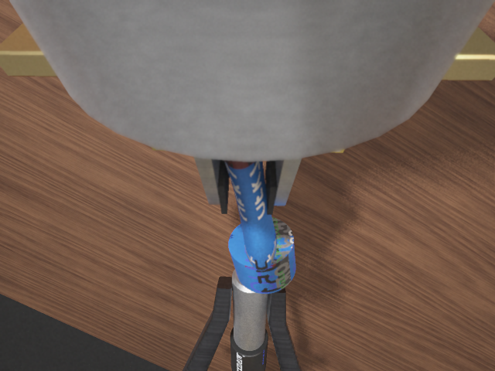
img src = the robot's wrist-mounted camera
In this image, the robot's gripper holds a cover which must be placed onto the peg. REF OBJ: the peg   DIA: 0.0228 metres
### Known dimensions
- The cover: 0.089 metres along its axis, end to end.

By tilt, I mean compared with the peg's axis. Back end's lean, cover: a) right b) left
b
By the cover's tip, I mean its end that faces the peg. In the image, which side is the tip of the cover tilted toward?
Right
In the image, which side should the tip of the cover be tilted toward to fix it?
Left
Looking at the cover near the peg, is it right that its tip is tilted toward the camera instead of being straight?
No
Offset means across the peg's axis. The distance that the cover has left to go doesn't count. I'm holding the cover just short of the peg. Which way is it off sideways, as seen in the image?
Right.
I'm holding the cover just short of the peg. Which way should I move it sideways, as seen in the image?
Left.
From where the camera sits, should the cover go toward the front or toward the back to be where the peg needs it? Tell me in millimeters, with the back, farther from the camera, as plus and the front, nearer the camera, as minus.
+4.0 mm
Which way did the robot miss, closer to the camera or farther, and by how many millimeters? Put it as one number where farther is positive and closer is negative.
-4.0 mm
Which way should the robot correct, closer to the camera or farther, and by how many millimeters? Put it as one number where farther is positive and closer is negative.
+4.0 mm
